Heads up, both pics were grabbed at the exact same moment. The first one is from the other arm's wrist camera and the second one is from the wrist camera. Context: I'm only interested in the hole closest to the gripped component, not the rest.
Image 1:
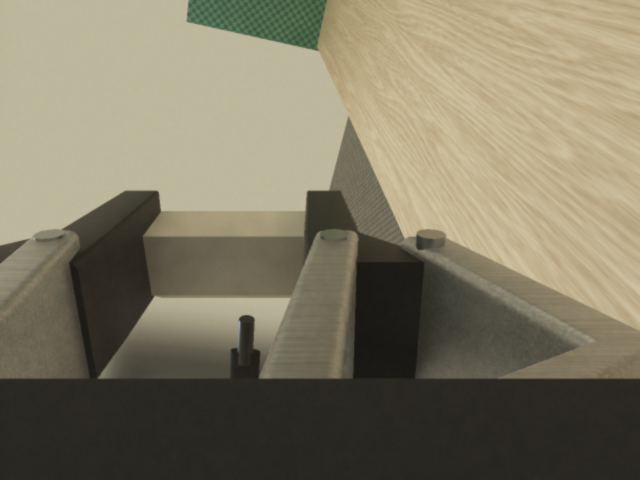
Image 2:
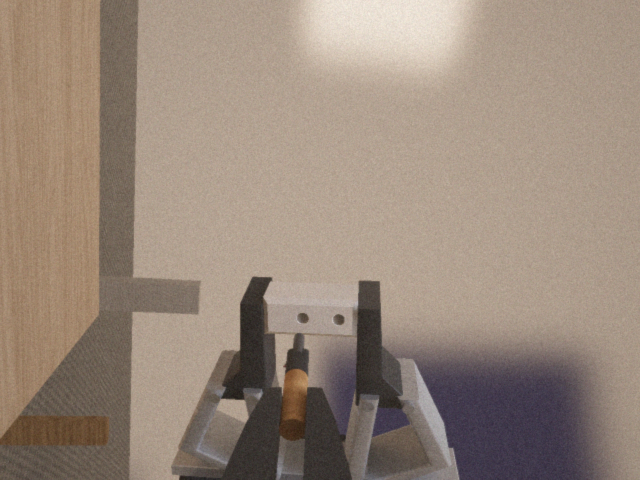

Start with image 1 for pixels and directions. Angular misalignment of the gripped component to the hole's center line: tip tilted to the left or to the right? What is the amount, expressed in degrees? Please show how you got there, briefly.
Tip at (246, 319)
10 mm back along its center line: (245, 354)
If it were straight, that would be at (249, 353)
The difference has a component of 3.8 px to the left
At about 4.15 px/mm, that's 3.8 / 4.15 = 0.9 mm
Its back end leans asin(0.9 / 10) = 5° that way, so its tip points to the right
Final answer: 5° right

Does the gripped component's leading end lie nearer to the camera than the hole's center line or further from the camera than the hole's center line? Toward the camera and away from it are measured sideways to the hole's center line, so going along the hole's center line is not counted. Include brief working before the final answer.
Image 1: tip at (246, 319), hole at (245, 285)
Image 2: tip at (299, 337), hole at (302, 318)
Let g be the gap along the axis, d the offset away from image 1's camera, and s the offset to the right in image 1
s ≈ -0.3 mm
In image 1 it looks 8.0 mm out along the axis: 0.87 g - 0.49 d = 8.0
In image 2 it looks 6.6 mm out along the axis: 0.46 g - 0.88 d + 0.08 s = 6.6
Solving: g = 7.0 mm, d = -3.9 mm
Final answer: Nearer
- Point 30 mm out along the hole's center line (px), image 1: (252, 385)
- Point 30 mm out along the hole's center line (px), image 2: (290, 362)
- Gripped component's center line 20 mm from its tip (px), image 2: (296, 370)
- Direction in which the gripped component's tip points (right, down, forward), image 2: [0.00, -0.34, 0.94]
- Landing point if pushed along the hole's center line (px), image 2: (301, 327)
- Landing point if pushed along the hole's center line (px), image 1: (245, 293)
